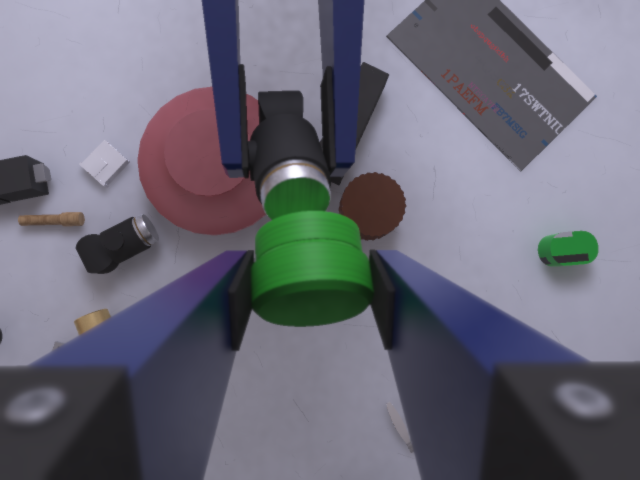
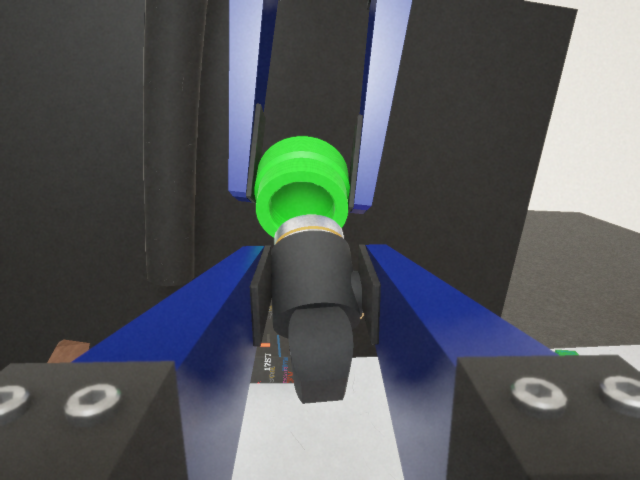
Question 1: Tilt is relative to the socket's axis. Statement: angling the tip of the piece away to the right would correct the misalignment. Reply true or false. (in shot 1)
false

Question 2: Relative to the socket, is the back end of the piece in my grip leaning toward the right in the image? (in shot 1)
No

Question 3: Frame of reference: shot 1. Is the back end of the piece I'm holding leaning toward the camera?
No.

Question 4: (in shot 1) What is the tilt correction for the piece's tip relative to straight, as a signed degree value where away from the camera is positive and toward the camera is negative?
+14°

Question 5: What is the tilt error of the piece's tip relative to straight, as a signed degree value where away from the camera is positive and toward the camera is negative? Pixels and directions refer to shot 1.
-14°

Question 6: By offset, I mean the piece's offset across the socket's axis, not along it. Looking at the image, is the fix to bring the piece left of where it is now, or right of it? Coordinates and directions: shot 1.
The fix is to bring it right.
